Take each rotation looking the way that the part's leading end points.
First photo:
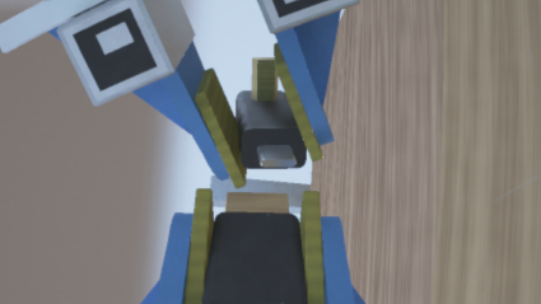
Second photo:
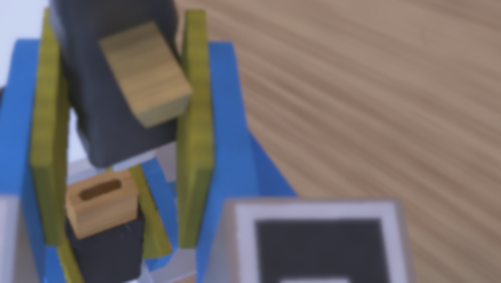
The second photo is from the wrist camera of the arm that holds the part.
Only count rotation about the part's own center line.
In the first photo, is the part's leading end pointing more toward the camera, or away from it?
toward

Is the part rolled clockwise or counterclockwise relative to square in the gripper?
counterclockwise

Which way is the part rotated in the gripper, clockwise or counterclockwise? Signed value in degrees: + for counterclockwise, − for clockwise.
22

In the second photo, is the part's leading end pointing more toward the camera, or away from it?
away
